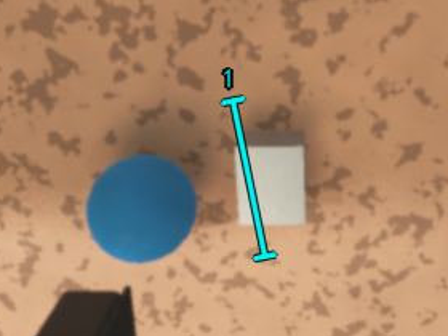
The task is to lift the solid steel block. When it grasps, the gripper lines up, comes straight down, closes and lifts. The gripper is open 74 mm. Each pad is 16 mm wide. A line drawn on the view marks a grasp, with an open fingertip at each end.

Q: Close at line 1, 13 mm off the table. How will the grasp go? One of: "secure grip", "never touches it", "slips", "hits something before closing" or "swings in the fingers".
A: secure grip
